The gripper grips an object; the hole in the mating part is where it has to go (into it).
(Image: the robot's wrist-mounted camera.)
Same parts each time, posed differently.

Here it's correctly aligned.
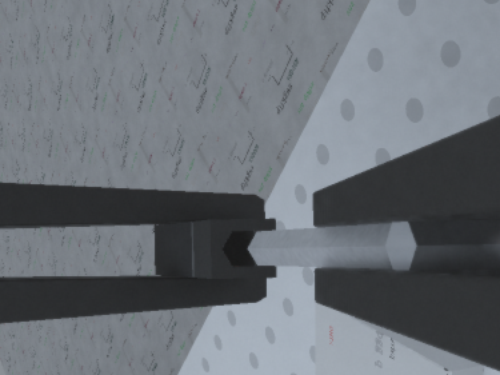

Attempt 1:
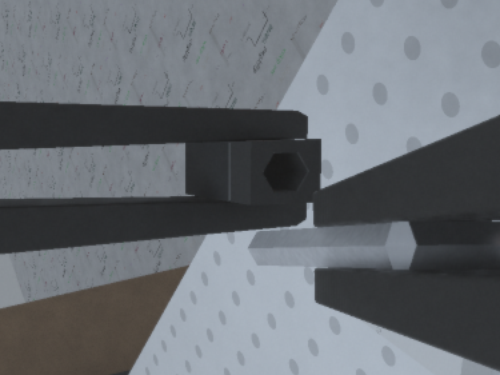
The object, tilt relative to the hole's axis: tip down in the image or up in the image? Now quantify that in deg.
7° down

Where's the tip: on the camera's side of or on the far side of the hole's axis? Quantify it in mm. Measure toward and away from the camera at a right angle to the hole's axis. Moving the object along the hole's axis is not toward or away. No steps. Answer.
0.6 mm to the camera's side

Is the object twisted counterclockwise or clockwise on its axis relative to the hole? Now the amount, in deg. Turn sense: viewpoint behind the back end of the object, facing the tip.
2° clockwise

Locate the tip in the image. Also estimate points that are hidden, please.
(266, 248)

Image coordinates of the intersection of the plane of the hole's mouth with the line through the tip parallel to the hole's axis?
(264, 247)

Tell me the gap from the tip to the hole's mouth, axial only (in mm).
0.4

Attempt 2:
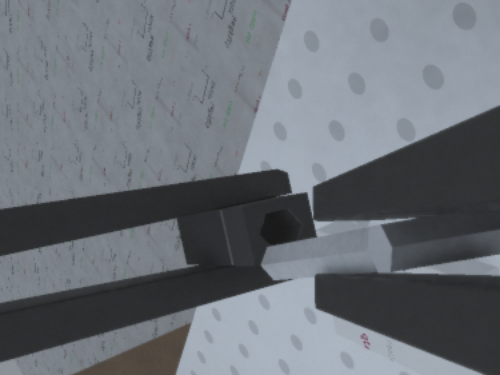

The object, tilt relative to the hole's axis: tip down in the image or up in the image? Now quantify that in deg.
3° down

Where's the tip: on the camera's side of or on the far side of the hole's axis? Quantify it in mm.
2.2 mm to the camera's side

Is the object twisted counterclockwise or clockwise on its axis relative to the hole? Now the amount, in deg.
3° clockwise

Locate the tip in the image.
(279, 262)

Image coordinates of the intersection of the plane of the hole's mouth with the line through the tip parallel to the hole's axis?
(267, 261)

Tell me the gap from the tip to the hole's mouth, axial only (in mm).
4.0

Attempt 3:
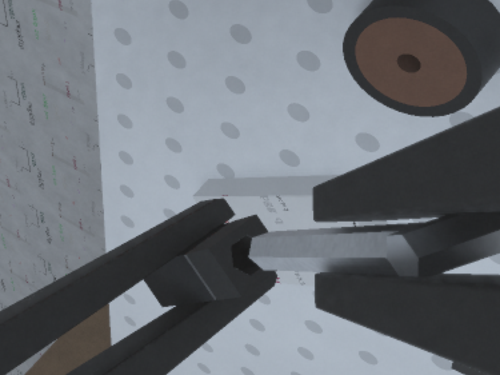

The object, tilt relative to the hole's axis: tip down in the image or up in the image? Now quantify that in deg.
5° up

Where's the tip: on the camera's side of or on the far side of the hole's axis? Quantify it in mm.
3.9 mm to the camera's side

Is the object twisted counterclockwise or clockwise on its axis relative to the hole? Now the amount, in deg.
15° clockwise

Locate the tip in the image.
(266, 250)

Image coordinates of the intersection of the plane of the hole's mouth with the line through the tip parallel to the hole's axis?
(226, 259)

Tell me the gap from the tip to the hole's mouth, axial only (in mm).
11.7

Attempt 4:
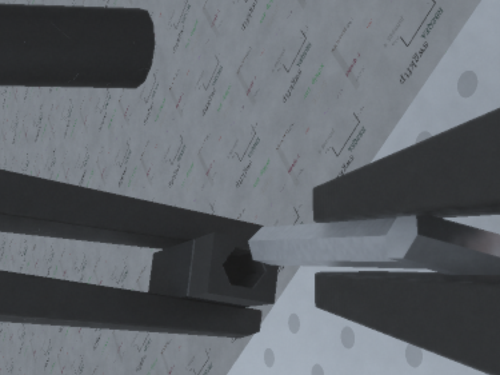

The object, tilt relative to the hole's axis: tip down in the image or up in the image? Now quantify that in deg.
6° up

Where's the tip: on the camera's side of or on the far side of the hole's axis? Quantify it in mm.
2.6 mm to the far side

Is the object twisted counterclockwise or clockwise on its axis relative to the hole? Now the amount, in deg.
6° clockwise

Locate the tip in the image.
(266, 246)

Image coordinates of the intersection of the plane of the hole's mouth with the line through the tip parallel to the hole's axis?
(256, 248)

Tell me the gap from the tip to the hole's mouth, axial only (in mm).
3.2

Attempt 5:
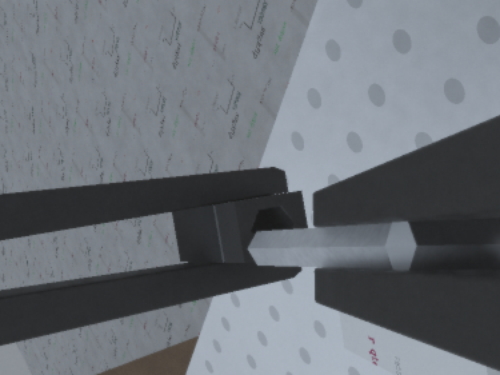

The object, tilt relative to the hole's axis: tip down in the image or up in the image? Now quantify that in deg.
0°

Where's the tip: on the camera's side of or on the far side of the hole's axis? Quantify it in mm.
2.0 mm to the camera's side

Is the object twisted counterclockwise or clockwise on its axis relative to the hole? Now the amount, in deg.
9° clockwise

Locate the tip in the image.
(266, 248)

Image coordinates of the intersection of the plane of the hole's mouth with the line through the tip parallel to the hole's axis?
(260, 248)

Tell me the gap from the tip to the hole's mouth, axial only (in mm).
1.8

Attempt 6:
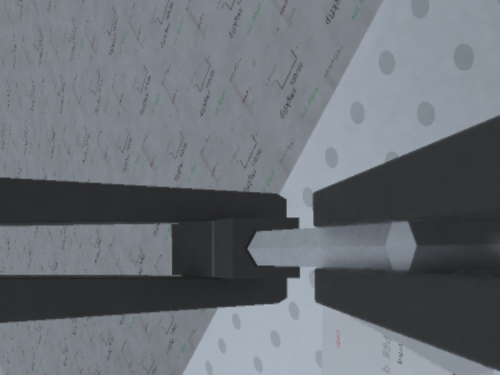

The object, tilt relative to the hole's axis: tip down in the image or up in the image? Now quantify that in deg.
0°

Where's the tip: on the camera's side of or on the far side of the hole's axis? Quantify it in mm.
2.3 mm to the camera's side

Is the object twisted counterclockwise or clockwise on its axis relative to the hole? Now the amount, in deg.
1° counterclockwise

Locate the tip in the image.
(266, 248)

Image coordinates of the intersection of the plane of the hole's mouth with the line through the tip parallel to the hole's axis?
(251, 248)

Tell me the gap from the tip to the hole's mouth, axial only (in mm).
5.4

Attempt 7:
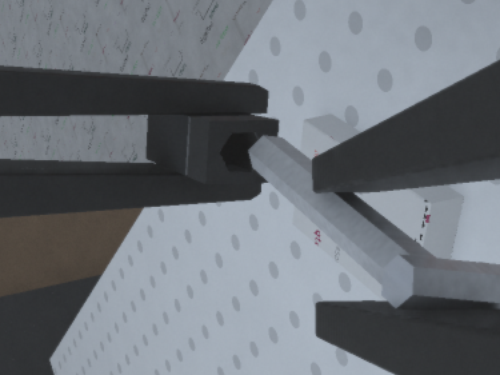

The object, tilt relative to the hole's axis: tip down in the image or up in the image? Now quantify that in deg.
13° up

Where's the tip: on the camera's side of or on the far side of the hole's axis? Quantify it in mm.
2.5 mm to the far side

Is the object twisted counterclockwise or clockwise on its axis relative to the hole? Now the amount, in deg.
8° clockwise

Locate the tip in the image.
(266, 151)

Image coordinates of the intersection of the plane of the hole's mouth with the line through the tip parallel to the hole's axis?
(260, 150)

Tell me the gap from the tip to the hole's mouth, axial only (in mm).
1.8
